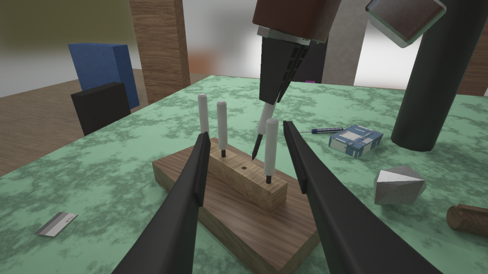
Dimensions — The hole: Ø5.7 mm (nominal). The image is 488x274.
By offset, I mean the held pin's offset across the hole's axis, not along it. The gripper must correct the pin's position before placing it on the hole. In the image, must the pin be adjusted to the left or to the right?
To the left
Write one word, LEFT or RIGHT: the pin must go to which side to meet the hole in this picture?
LEFT
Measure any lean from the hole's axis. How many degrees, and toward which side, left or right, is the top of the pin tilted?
14 degrees, right
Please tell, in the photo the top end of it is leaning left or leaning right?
right
